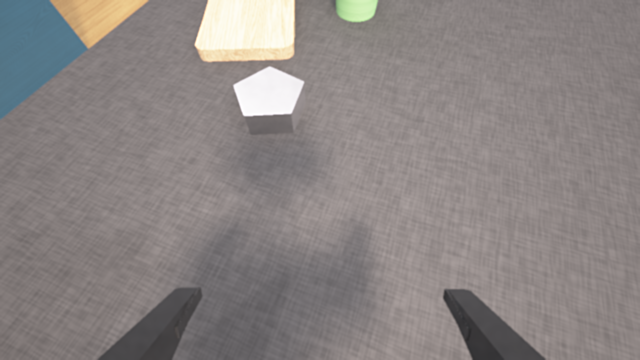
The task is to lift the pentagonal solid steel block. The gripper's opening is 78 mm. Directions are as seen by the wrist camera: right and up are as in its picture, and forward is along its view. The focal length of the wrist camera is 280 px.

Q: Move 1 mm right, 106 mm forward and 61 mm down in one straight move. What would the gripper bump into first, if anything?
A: The table

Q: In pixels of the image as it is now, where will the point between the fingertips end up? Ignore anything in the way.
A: [322, 318]

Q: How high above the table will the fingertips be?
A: -24 mm

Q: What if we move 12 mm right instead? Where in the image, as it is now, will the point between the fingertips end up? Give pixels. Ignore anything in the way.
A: [359, 292]
